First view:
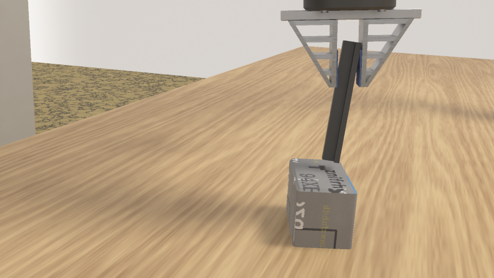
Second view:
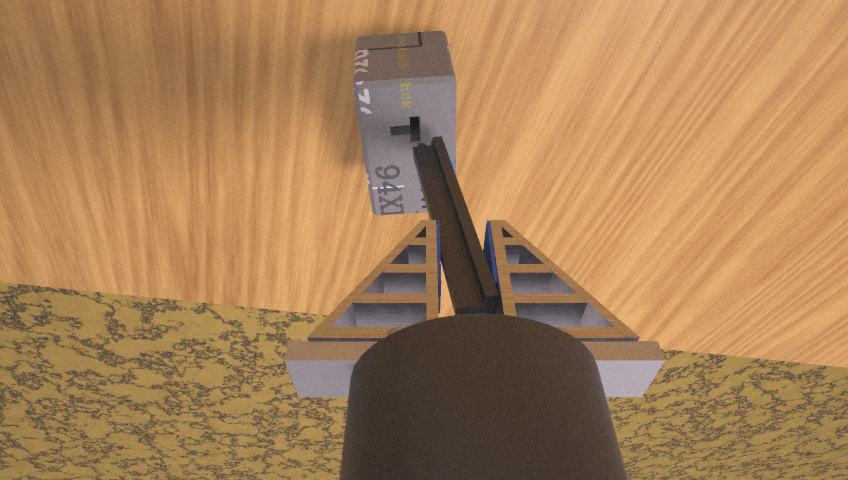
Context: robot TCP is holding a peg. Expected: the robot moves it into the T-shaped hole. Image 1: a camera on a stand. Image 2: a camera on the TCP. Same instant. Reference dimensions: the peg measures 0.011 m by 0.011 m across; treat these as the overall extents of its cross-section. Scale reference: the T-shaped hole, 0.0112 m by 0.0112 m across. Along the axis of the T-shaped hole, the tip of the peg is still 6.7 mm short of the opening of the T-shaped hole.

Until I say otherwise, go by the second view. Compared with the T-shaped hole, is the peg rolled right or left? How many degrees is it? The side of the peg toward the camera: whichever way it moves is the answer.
2° right

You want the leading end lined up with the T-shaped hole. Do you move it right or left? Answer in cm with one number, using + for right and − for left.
-0.7

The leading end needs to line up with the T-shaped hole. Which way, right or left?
left

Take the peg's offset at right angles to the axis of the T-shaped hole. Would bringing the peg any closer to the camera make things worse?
No

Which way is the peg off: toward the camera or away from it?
Away from the camera, 5 mm.

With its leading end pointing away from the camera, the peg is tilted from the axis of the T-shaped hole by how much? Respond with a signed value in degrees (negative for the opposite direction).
3

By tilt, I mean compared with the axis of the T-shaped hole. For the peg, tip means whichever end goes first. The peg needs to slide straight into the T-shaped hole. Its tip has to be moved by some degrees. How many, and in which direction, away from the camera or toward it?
3 degrees, toward the camera.

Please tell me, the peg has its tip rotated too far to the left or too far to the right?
Too far to the left.

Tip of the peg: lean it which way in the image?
Right

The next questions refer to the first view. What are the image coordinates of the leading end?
[330, 160]

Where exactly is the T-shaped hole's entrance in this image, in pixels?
[317, 167]

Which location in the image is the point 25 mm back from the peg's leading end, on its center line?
[336, 123]

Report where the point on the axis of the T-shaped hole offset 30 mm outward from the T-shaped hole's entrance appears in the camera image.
[320, 124]

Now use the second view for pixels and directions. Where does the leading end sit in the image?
[427, 149]

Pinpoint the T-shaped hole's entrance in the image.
[405, 130]

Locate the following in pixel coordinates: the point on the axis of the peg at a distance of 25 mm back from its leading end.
[439, 189]

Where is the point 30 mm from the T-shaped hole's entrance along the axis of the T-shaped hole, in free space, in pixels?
[409, 181]

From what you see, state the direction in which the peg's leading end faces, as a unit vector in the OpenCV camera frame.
[-0.16, -0.67, 0.73]

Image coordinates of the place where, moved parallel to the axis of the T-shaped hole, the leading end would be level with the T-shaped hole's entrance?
[425, 139]

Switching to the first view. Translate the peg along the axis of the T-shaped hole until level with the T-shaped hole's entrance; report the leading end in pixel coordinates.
[329, 169]

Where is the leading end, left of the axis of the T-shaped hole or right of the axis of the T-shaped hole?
right

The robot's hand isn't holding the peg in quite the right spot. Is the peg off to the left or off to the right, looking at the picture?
It's off to the right.

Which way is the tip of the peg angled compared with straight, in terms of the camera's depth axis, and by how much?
Toward the camera, 4°

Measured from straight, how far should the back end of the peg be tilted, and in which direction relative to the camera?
4°, toward the camera
